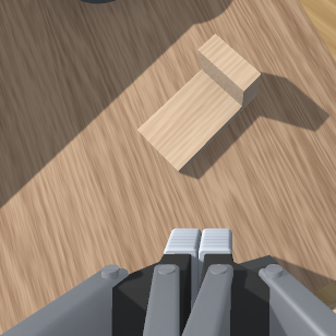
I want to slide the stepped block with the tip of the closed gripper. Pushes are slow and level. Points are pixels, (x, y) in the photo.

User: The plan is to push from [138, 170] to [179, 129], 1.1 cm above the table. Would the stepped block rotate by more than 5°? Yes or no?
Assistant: No
